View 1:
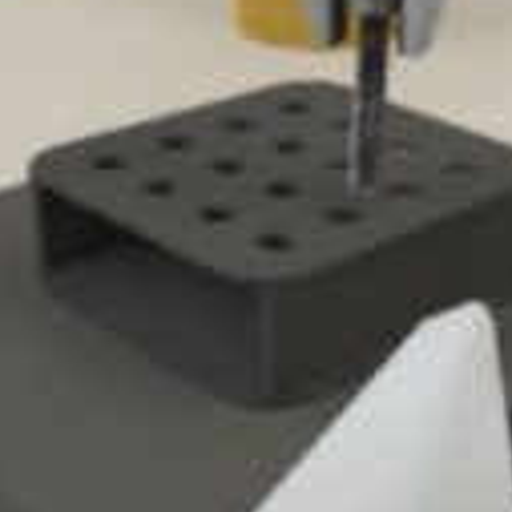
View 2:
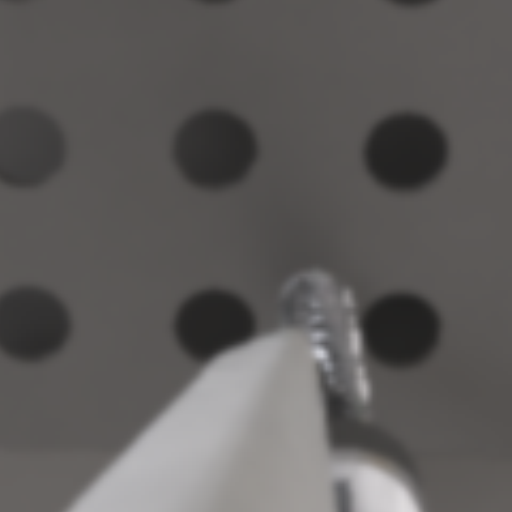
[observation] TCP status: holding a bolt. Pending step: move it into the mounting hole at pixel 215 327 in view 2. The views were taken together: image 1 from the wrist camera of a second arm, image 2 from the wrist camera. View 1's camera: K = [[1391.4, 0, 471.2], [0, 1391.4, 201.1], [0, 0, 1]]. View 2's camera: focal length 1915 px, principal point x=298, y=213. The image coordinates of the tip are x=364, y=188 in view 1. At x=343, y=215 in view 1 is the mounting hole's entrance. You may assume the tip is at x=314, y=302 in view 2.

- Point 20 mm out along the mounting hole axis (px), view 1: x=344, y=110
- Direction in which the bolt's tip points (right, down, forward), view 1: [-0.09, 0.92, 0.37]
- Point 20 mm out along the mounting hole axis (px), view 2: x=201, y=429
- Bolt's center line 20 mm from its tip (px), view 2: x=326, y=405
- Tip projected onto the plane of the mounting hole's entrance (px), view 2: x=314, y=294
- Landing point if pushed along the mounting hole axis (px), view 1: x=363, y=197
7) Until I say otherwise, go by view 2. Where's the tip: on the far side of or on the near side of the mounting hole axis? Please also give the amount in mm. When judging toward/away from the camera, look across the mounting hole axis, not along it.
4 mm to the near side
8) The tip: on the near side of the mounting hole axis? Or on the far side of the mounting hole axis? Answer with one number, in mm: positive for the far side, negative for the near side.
-4
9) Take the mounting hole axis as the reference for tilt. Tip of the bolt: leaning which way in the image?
Left
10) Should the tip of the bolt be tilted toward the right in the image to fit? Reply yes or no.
yes
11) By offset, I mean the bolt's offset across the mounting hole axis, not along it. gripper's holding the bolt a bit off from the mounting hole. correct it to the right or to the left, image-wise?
to the left
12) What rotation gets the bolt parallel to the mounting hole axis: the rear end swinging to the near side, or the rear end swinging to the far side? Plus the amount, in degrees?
0°
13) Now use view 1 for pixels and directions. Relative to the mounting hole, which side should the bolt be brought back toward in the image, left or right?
Left
